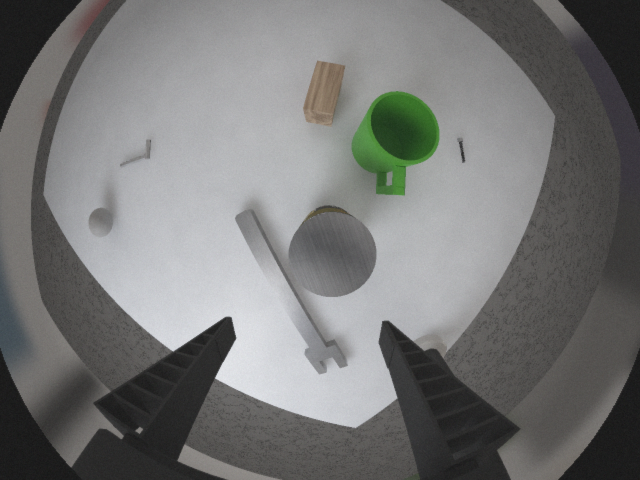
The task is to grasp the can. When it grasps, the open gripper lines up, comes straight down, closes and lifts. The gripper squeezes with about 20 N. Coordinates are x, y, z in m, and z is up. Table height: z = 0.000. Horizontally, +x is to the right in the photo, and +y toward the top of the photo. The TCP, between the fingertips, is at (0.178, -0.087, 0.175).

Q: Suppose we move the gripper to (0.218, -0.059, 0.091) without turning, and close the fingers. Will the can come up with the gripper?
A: No

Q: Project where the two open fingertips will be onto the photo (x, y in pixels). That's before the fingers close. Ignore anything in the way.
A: (305, 251) and (400, 251)

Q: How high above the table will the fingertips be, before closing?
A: 0.091 m

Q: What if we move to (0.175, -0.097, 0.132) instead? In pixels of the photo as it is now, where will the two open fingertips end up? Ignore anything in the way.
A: (251, 308) and (361, 311)

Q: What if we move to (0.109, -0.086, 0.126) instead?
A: (187, 287) and (279, 295)

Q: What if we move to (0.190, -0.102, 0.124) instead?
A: (270, 309) and (376, 309)

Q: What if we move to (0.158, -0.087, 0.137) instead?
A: (228, 298) and (341, 303)
